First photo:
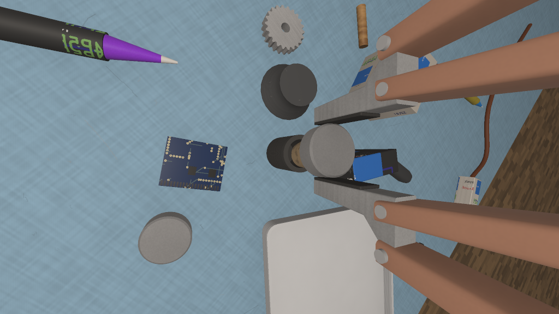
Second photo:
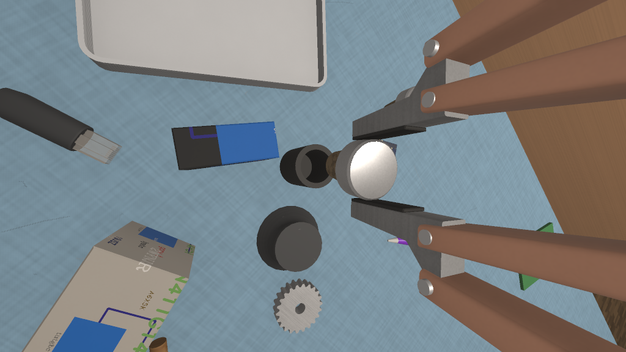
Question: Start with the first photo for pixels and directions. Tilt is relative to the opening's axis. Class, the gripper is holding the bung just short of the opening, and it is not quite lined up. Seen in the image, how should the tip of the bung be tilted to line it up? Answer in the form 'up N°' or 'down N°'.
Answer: up 5°
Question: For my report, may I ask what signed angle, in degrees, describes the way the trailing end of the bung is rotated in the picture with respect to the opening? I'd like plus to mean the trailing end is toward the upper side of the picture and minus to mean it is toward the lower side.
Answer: +5°
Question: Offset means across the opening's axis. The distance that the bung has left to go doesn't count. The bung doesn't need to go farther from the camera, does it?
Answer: Yes, it does.
